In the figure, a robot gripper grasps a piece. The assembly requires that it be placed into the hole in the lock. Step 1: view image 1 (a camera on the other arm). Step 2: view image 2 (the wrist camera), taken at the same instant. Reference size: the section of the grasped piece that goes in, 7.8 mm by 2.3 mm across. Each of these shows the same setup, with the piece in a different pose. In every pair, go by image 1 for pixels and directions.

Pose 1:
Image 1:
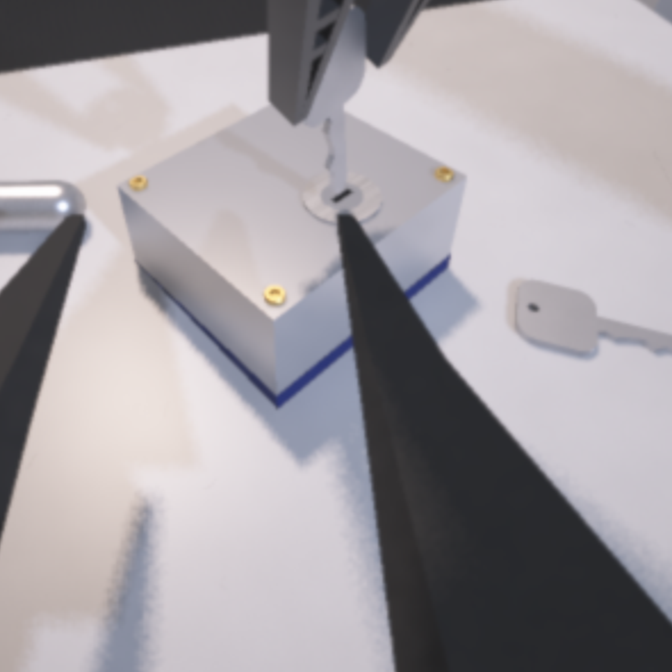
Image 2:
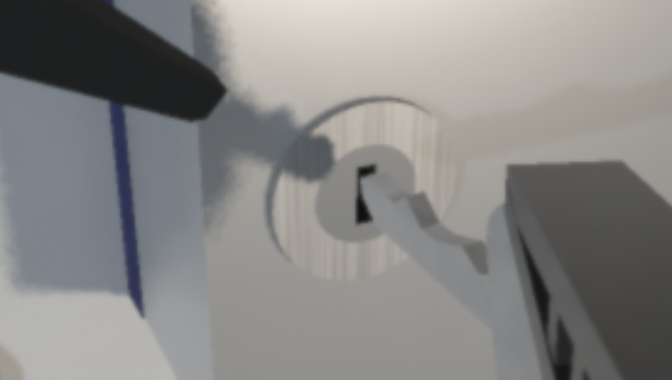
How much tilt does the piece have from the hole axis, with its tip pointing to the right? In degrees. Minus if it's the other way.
5
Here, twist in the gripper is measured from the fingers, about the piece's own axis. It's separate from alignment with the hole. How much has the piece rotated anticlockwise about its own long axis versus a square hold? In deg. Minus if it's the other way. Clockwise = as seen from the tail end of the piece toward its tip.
6
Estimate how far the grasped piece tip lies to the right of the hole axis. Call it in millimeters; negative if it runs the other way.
-1.7
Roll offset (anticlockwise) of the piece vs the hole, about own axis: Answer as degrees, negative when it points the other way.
6
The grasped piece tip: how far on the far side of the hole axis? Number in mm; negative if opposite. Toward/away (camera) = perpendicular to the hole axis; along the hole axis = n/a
-6.0
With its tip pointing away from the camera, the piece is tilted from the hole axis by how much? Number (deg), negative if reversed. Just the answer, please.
4
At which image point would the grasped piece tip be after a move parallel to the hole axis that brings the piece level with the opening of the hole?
(335, 208)
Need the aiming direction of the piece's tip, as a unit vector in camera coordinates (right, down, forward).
[0.13, 0.69, 0.71]

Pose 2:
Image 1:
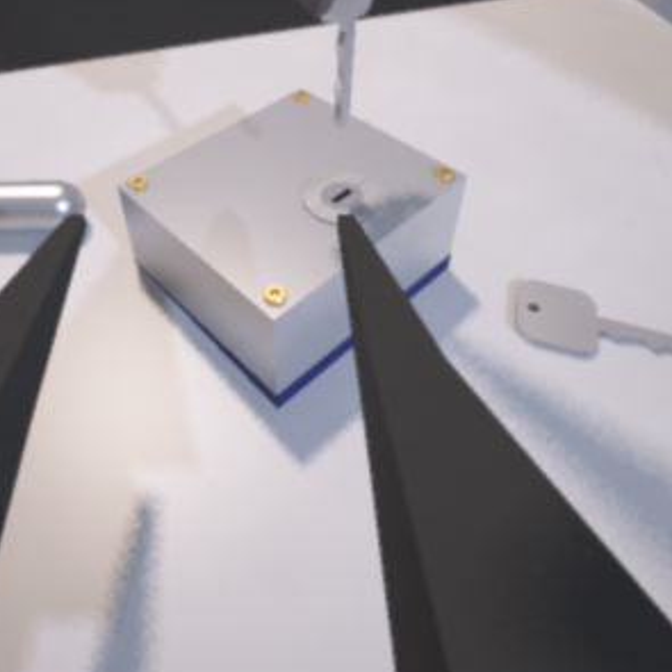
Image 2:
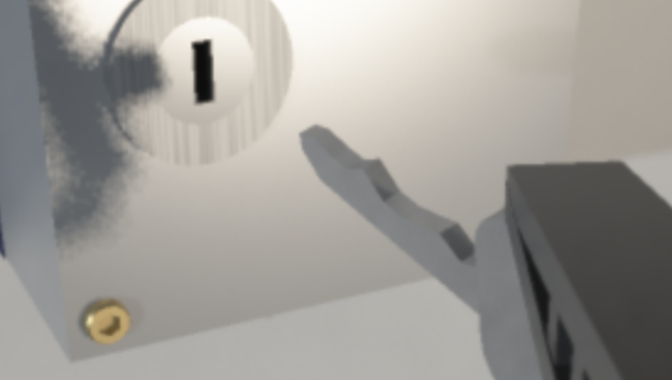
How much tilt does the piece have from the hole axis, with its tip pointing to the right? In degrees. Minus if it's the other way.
0
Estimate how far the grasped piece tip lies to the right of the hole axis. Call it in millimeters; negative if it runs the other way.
-1.8
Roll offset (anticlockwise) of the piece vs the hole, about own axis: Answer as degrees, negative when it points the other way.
16
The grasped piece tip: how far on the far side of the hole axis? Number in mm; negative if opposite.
2.7
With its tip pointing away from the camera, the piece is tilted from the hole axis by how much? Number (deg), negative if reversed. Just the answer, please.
-14
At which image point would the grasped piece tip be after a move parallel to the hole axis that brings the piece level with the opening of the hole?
(336, 190)
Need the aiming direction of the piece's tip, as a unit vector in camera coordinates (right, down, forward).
[0.01, 0.88, 0.47]

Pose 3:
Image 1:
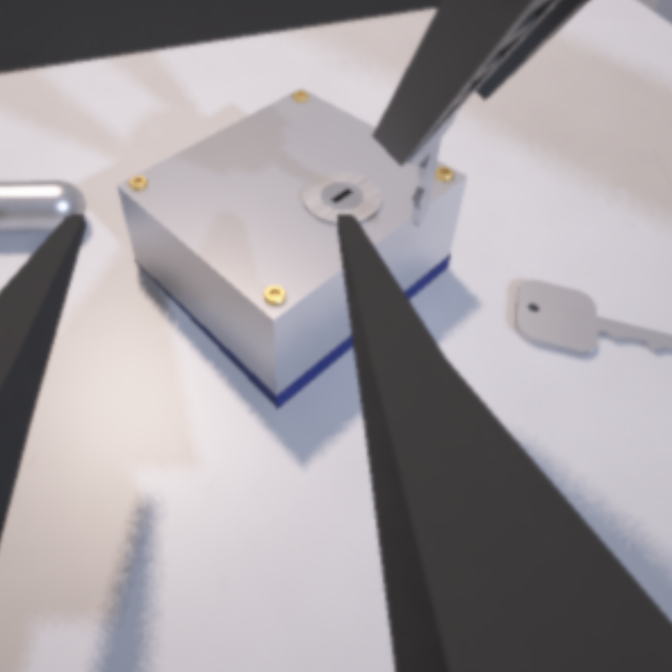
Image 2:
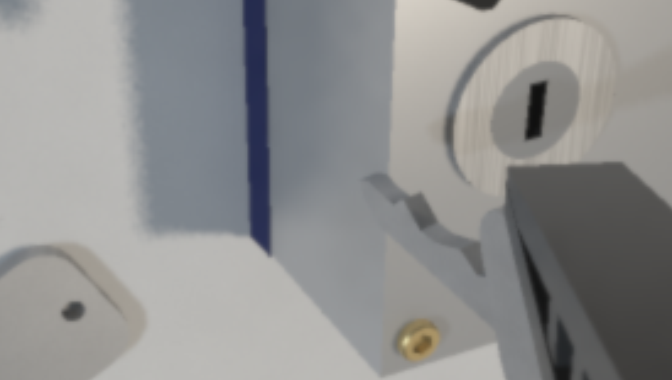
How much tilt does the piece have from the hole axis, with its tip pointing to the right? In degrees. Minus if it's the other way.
1
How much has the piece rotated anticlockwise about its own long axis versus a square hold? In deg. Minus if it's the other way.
11
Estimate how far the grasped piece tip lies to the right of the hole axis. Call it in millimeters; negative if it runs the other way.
23.0
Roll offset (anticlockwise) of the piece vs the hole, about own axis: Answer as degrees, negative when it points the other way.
11
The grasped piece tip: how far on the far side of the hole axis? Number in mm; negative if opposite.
-18.3
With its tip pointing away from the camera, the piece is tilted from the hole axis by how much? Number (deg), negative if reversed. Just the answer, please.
7
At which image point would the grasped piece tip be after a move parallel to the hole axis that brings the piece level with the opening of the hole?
(413, 244)
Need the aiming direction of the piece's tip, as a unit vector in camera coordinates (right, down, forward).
[0.08, 0.65, 0.76]

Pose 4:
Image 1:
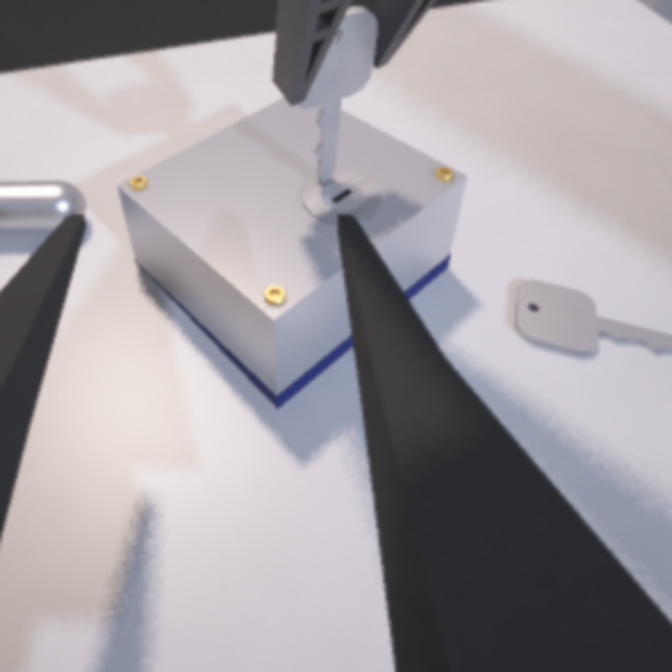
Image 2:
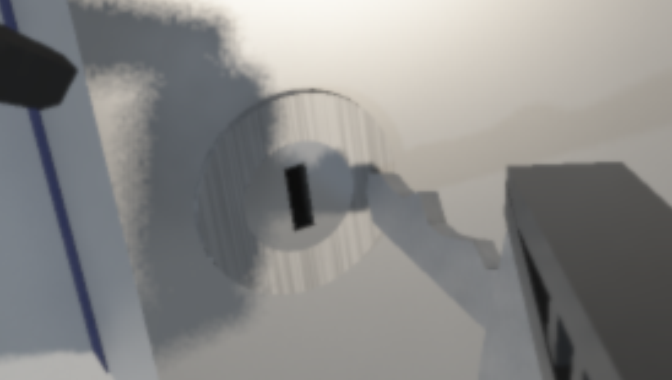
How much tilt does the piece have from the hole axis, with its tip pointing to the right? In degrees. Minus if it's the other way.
-2
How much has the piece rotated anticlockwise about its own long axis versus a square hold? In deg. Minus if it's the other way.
-10
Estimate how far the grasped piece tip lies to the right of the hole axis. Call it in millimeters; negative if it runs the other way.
-6.4
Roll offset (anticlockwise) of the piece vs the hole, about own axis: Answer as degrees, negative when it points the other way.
-16
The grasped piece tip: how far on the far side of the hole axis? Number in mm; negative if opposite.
7.2
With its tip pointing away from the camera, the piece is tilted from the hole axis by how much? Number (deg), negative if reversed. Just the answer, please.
2
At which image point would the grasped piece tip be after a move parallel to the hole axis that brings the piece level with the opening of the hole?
(322, 180)
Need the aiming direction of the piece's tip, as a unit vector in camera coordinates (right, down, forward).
[0.02, 0.72, 0.70]

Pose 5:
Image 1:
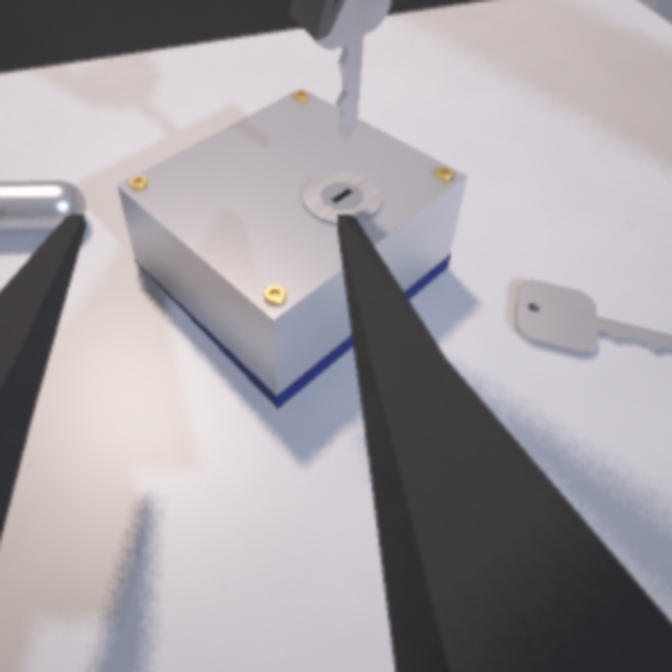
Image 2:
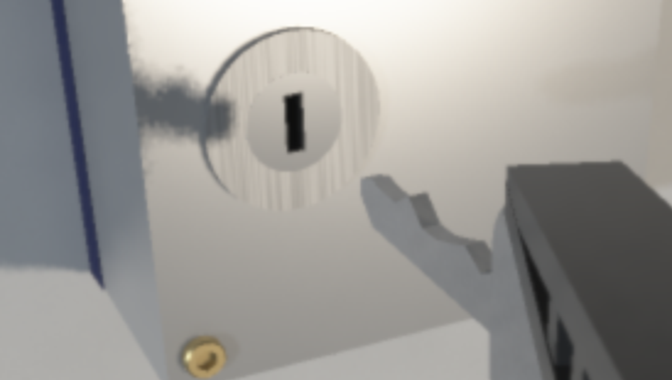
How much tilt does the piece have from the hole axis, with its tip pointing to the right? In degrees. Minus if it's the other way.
0
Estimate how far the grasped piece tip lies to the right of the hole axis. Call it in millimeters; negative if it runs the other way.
-0.1
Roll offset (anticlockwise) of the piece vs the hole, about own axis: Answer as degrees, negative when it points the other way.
0
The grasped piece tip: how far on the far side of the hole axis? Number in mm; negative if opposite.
-0.1
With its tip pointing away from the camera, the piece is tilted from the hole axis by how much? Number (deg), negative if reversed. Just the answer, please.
0
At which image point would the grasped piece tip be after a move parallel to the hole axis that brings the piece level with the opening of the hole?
(341, 196)
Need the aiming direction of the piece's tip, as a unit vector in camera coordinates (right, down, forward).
[0.05, 0.74, 0.67]

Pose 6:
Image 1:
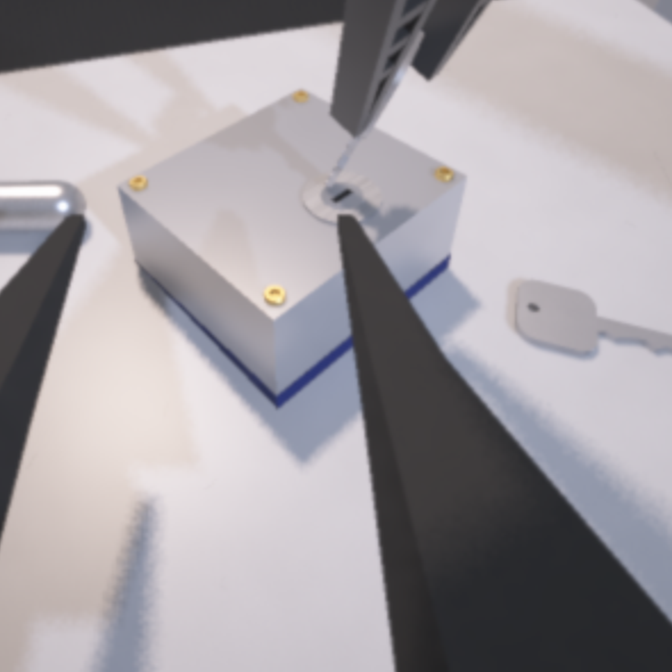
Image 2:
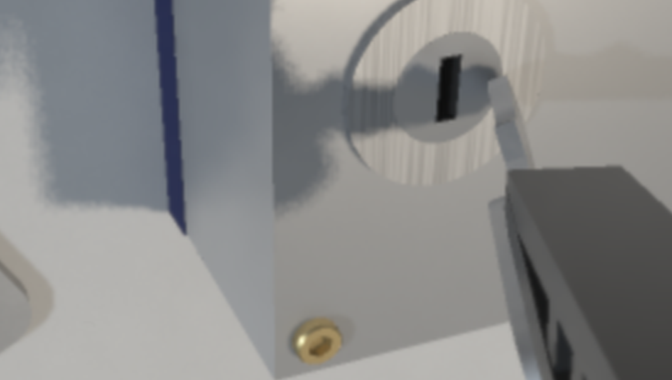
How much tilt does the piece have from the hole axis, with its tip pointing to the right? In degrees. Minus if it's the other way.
-20
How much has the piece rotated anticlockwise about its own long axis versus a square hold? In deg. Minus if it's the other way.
22
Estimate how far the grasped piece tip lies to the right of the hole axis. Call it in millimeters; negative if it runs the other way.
-4.4
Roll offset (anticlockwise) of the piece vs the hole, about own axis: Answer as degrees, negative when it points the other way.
26
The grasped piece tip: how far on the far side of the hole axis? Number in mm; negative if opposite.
4.1
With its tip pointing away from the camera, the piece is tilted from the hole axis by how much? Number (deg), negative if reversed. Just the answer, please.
10
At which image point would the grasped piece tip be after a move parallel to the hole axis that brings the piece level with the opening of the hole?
(328, 187)
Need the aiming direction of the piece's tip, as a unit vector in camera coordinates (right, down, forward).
[-0.27, 0.56, 0.78]
